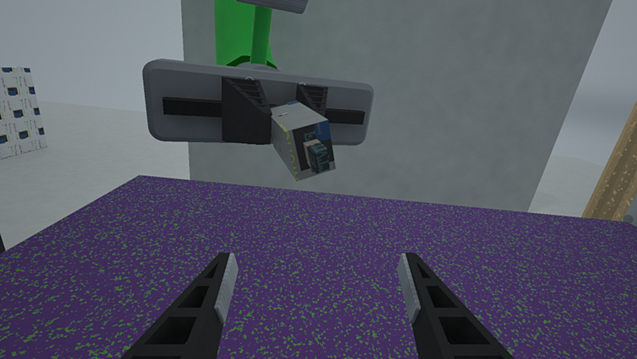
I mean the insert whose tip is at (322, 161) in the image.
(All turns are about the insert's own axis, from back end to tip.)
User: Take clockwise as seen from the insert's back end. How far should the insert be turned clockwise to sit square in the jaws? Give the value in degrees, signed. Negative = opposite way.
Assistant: -18
